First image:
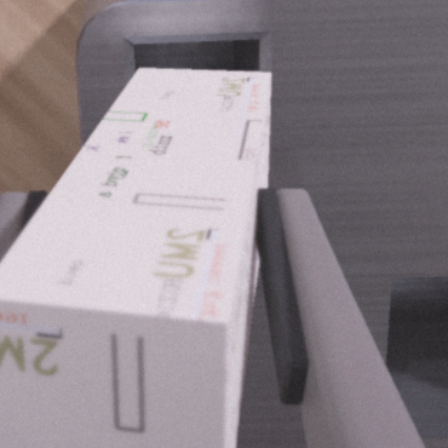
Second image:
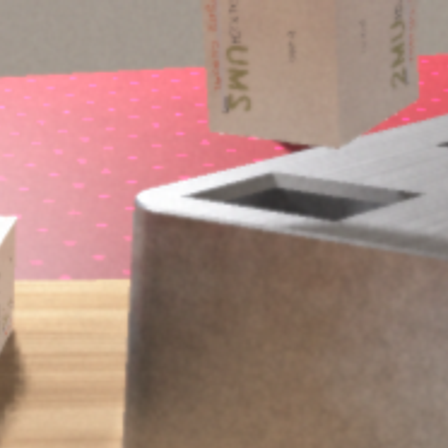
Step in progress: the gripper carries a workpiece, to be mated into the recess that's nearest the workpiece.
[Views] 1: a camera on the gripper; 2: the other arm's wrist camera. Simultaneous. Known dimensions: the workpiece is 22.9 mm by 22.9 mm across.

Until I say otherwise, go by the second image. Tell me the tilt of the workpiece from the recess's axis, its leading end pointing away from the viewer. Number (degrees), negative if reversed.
10

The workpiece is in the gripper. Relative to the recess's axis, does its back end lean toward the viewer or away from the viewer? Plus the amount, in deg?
10° toward
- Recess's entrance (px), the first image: (198, 104)
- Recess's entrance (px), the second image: (302, 195)

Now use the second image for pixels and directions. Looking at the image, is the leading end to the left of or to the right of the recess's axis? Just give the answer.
Right
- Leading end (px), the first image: (203, 131)
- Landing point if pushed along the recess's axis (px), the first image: (198, 109)
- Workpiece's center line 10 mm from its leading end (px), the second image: (311, 52)
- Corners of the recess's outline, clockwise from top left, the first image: (134, 46), (261, 41), (260, 159), (138, 163)

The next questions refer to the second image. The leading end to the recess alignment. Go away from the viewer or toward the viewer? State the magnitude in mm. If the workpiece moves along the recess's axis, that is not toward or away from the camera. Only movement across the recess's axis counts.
0.5 mm away
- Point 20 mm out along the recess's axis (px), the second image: (312, 64)
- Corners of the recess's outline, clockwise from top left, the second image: (195, 196), (277, 174), (408, 194), (330, 217)
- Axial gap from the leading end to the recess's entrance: 12.3 mm
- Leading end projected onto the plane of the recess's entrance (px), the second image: (307, 196)
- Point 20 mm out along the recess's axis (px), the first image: (207, 142)
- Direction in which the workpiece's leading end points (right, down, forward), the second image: [0.14, 0.86, 0.49]
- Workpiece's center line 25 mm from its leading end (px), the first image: (183, 189)
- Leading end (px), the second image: (313, 116)

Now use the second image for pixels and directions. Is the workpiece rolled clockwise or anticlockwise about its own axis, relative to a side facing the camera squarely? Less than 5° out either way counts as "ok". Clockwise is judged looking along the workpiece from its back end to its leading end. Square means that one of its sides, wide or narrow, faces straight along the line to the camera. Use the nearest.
Clockwise
